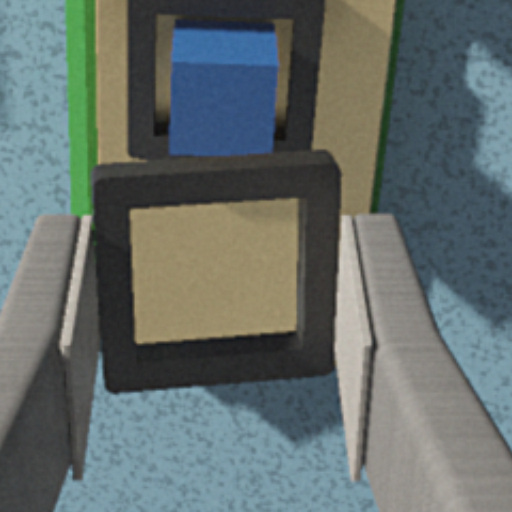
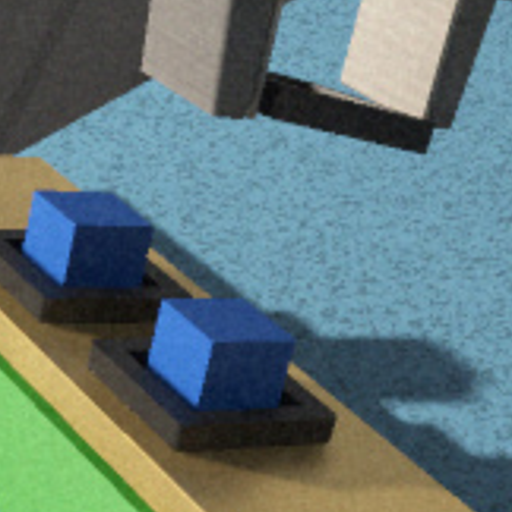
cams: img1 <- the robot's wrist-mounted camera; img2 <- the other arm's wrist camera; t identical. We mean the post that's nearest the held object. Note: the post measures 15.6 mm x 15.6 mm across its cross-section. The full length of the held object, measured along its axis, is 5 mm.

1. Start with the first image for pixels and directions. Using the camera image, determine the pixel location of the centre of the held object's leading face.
[214, 264]

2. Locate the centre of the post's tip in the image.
[222, 110]

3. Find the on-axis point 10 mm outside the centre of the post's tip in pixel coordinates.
[222, 144]

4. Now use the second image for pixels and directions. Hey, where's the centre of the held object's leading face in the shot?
[291, 115]

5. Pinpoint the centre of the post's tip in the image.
[229, 319]

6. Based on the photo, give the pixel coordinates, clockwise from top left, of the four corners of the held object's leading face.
[152, 75], [304, 112], [430, 156], [275, 120]

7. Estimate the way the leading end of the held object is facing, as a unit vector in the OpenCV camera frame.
[-0.27, 0.92, 0.29]

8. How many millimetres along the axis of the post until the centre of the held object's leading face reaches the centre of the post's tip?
34.3 mm

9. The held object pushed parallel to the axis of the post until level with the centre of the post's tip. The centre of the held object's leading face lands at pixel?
[236, 329]

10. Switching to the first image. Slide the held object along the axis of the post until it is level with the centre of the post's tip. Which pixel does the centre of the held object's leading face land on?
[215, 132]

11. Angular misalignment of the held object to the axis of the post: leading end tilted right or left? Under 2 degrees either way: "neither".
Left

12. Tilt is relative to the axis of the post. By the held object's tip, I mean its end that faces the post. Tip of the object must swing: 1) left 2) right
2

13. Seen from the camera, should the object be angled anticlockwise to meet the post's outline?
No

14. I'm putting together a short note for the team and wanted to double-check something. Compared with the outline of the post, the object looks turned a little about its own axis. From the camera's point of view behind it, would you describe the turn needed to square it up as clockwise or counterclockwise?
Clockwise

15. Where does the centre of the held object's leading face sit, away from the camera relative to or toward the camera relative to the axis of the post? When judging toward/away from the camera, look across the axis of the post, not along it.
Away

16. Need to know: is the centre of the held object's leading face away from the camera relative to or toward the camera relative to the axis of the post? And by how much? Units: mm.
Away, 3.6 mm

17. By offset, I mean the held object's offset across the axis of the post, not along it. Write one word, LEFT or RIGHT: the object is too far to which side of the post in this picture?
LEFT

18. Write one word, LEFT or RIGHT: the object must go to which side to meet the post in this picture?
RIGHT

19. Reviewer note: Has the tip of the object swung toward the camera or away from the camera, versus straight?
The tip has swung 8° away from the camera.

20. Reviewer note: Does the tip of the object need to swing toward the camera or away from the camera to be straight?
The tip needs to swing 8° toward the camera.

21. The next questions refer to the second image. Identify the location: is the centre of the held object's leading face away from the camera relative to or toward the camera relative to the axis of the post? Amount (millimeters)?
Toward, 3.4 mm

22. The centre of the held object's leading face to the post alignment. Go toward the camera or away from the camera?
Away
